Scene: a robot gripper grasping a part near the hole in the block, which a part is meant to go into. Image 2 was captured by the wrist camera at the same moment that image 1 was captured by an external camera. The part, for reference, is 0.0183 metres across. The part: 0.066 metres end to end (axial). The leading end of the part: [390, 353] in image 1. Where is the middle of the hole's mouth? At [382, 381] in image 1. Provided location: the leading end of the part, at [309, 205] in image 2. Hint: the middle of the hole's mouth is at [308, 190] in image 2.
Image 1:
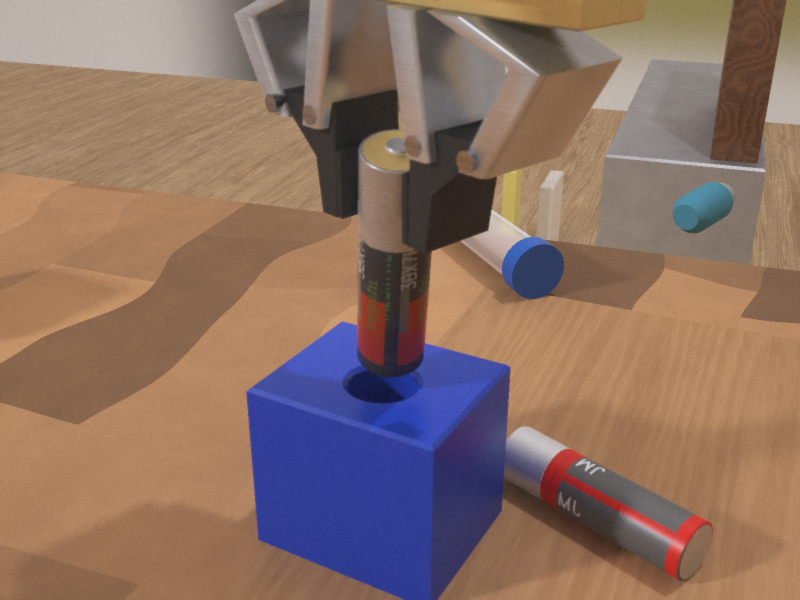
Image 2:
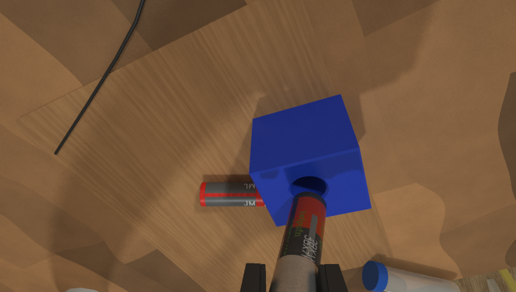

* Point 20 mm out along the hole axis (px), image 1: [382, 316]
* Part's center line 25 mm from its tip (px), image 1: [393, 284]
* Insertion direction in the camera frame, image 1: [0.00, 0.90, 0.43]
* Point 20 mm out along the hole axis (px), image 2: [312, 220]
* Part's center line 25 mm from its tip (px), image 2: [302, 239]
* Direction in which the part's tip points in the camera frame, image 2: [0.26, -0.49, 0.84]
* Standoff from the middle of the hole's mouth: 7.7 mm
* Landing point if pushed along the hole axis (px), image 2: [307, 194]
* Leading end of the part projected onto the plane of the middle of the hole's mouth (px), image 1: [390, 378]

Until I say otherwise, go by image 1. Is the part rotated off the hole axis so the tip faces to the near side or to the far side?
Far side

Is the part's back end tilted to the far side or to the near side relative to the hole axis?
Near side

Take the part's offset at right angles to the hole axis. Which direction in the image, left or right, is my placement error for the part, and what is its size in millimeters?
Right, 2.1 mm

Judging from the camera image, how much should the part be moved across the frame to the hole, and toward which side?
2.1 mm toward the left

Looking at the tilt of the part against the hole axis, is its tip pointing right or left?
Left

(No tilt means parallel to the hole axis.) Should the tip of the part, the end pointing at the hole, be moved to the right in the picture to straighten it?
Yes

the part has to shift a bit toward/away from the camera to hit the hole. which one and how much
toward, 1.8 mm

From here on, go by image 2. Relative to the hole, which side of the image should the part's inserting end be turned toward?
Left

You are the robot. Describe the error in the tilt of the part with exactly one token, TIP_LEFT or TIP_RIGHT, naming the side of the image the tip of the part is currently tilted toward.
TIP_RIGHT
